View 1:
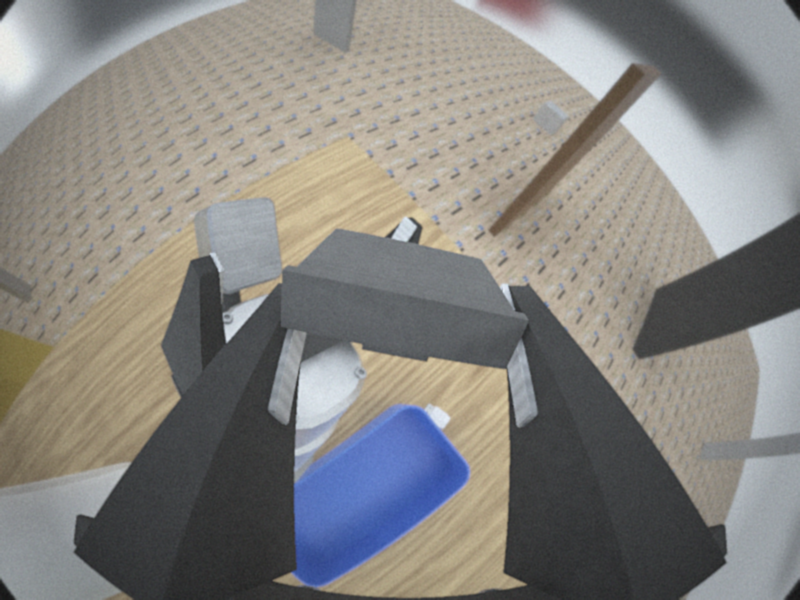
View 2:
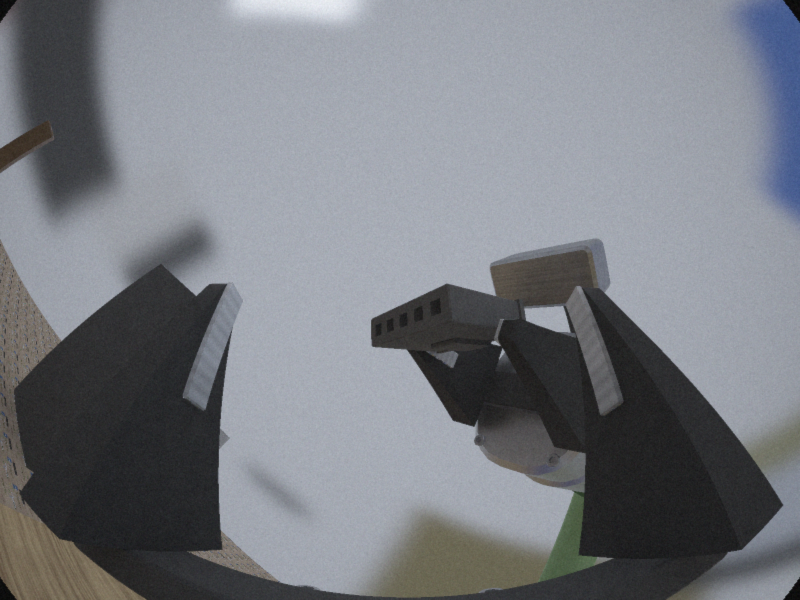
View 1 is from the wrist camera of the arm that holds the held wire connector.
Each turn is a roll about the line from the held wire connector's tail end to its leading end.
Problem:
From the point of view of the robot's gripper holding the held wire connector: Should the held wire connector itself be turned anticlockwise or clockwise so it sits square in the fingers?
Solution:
anticlockwise

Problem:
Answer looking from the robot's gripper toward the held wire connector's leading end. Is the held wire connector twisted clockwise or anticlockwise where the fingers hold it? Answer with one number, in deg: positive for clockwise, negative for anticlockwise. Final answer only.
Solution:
12

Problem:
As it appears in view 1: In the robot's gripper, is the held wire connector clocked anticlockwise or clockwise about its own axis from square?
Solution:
clockwise
